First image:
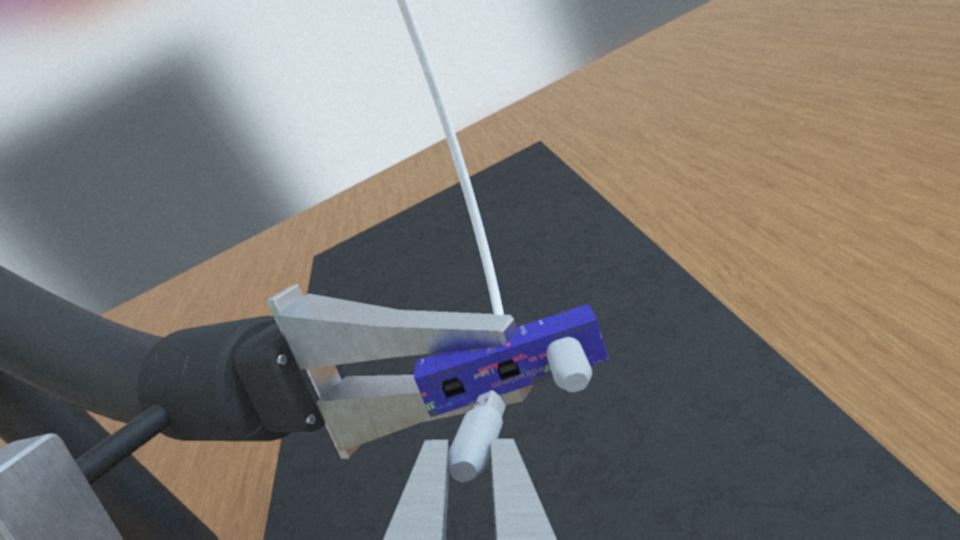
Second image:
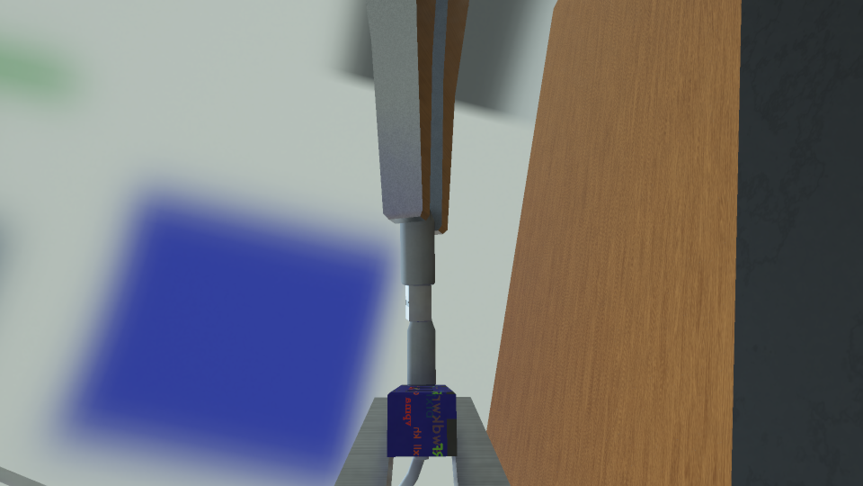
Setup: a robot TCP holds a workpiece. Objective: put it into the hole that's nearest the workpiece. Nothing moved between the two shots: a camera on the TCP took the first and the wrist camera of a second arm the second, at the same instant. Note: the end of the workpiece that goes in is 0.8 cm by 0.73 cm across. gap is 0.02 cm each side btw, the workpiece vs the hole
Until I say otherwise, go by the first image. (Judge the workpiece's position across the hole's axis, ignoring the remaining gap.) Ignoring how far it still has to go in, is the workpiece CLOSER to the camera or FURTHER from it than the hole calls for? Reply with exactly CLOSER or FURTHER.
FURTHER
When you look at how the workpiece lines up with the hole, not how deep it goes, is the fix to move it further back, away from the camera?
No
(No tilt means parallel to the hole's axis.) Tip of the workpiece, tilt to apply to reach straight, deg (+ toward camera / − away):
-3°
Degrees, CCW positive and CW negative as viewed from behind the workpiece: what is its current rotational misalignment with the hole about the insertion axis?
12°
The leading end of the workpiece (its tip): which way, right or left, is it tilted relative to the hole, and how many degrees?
Right, 15°
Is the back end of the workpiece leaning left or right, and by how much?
Left, 15°
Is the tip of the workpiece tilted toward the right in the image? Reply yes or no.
yes
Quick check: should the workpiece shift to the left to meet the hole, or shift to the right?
It should shift to the right.
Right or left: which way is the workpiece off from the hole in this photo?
It's off to the left.
